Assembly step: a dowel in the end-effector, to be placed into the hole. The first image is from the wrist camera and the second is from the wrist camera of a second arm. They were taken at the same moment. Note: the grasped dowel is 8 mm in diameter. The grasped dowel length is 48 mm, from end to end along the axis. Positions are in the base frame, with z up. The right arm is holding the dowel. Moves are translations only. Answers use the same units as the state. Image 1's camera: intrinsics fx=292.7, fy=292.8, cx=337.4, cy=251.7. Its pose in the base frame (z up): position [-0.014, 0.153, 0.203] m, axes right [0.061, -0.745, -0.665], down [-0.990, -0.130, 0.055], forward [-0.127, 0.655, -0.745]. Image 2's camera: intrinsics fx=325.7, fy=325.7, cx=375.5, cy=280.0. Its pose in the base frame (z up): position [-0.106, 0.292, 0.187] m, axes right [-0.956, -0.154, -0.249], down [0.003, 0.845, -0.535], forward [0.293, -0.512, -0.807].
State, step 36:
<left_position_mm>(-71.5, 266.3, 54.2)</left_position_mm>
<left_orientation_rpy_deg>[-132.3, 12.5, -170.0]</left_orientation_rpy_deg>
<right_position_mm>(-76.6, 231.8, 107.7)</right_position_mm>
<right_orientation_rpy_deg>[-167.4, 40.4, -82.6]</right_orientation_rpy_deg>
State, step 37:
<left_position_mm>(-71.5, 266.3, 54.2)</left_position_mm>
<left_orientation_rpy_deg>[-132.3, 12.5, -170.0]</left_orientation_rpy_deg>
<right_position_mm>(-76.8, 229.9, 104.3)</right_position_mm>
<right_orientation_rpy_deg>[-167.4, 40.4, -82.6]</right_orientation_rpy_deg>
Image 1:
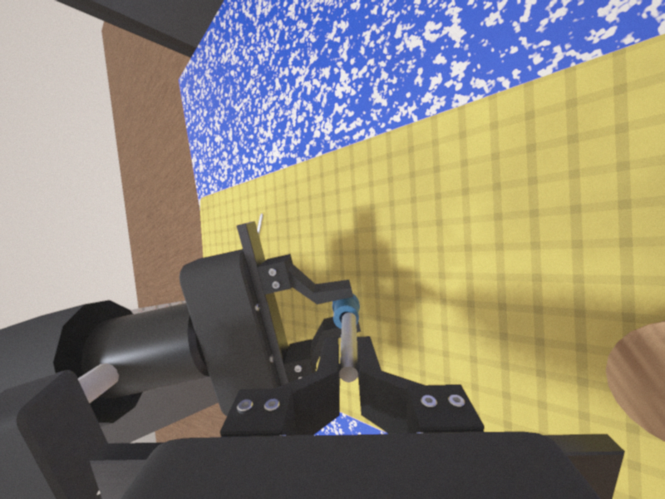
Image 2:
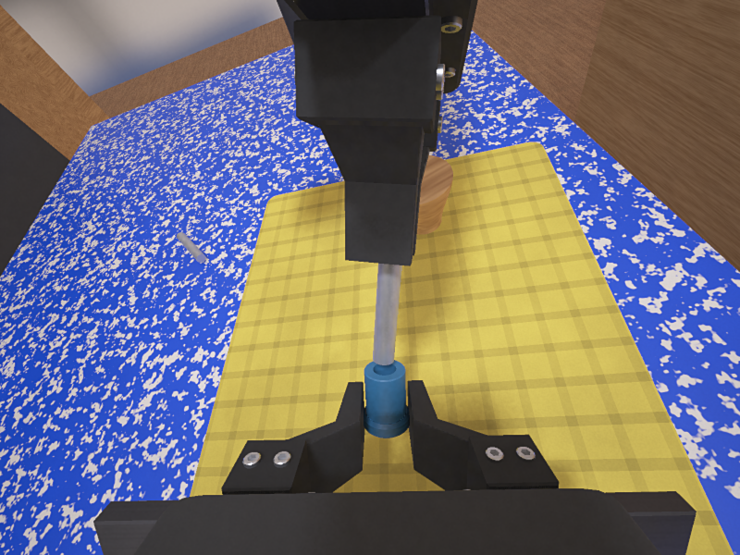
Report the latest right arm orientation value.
[-167.4, 40.4, -82.6]
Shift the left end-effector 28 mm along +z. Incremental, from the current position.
(0.0, 0.0, 28.0)
